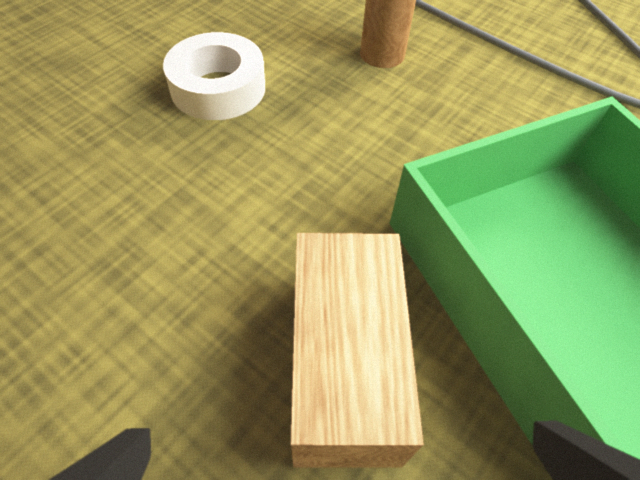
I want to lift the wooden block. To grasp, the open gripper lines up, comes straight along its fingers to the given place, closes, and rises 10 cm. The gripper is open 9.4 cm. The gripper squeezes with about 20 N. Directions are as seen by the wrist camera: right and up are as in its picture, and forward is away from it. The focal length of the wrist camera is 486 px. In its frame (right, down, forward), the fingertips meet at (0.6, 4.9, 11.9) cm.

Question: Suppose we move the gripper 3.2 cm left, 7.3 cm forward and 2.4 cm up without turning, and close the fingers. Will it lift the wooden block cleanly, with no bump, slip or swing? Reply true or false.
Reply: false

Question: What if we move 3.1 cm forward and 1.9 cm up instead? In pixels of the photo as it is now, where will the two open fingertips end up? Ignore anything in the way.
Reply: (186, 338) and (489, 335)

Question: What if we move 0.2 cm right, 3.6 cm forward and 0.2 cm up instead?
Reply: (197, 387) and (491, 382)
